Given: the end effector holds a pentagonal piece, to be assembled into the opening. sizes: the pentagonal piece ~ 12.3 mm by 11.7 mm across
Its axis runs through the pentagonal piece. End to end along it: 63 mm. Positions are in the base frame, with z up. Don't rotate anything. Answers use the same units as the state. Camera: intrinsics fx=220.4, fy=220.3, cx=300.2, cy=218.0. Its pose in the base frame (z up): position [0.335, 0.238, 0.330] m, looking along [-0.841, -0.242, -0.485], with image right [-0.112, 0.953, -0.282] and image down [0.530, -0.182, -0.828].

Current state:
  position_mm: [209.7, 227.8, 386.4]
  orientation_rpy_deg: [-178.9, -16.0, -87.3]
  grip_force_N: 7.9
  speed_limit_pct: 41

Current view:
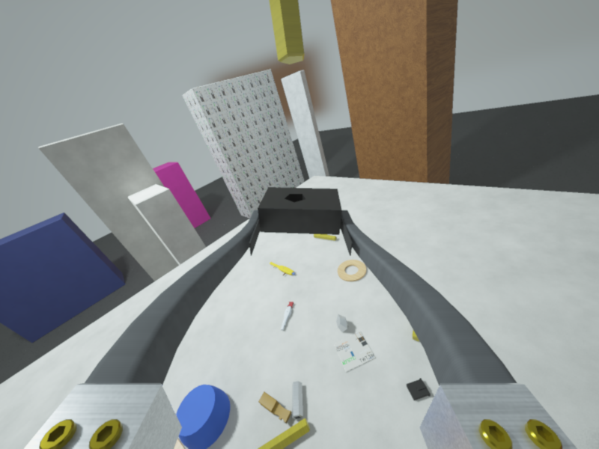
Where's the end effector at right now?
[209.7, 227.8, 386.4]

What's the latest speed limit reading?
41%

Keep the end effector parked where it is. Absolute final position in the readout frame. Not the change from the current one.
[209.7, 227.8, 386.4]
